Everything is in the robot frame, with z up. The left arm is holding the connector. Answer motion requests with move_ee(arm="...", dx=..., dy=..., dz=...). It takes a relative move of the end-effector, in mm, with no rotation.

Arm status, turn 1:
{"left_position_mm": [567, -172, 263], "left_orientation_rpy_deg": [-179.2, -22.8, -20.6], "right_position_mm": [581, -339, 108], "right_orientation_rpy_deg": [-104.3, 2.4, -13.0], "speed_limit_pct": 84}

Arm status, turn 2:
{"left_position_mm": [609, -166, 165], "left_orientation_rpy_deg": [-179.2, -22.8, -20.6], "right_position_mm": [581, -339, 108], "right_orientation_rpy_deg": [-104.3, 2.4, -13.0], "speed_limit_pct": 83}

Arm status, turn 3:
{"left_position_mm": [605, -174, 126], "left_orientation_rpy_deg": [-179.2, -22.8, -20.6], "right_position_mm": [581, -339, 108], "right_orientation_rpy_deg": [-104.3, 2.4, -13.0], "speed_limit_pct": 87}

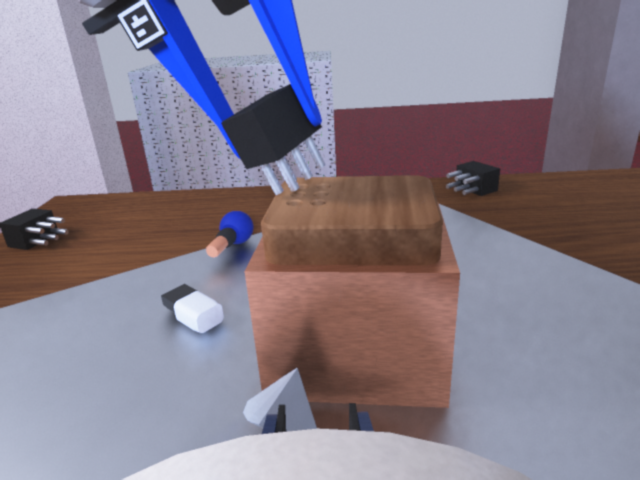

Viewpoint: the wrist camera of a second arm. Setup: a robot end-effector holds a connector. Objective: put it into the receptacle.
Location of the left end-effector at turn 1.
[567, -172, 263]
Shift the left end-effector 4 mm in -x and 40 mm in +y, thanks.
move_ee(arm="left", dx=-4, dy=40, dz=0)
